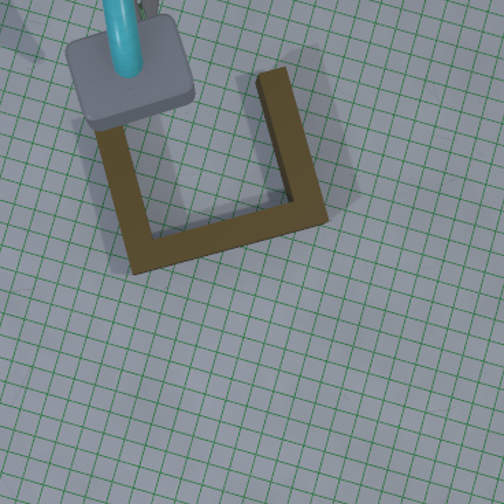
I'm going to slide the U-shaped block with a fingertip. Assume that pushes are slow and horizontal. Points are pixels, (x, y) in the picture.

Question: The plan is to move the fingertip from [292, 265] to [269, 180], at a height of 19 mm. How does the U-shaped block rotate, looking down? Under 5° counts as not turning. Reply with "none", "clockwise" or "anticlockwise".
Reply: anticlockwise
